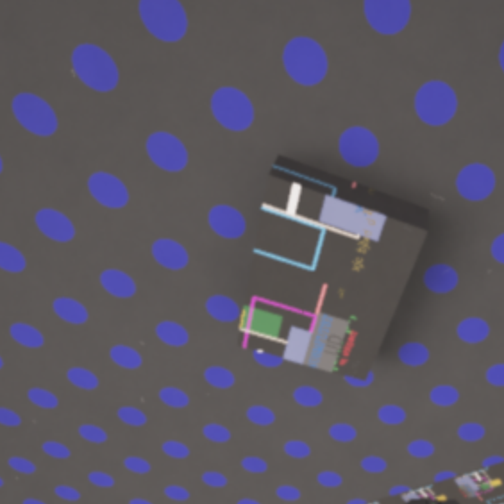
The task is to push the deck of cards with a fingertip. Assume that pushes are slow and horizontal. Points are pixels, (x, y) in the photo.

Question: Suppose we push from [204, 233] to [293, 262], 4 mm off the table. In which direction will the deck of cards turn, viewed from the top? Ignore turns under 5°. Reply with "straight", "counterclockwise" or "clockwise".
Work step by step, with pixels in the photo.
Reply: In the photo, it goes mostly right.
The center of mass is at [327, 281]. Projected to the push's height, it's at [328, 275].
The push's line passes through the center of mass.
Pushing right, through the center of mass, slides it with almost no turn.
Answer: straight
